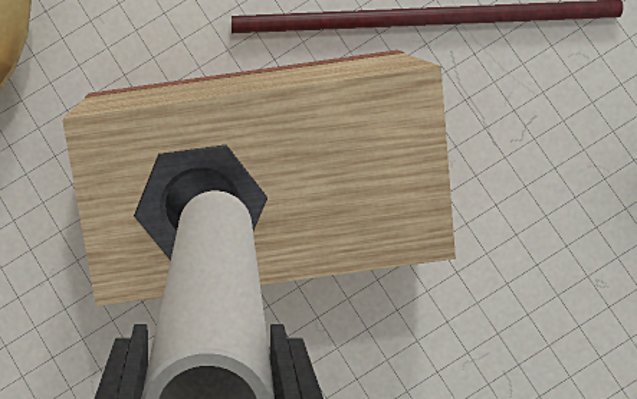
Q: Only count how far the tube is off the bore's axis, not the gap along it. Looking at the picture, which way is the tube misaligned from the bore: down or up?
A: Up
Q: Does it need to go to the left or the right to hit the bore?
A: left
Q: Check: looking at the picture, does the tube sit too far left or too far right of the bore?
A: Too far right
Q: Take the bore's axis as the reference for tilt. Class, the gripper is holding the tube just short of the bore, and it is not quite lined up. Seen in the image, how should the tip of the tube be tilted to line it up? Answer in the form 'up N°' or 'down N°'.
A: up 2°
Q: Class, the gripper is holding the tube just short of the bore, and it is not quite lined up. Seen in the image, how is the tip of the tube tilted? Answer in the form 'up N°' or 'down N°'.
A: down 2°
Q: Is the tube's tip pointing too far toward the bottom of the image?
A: Yes
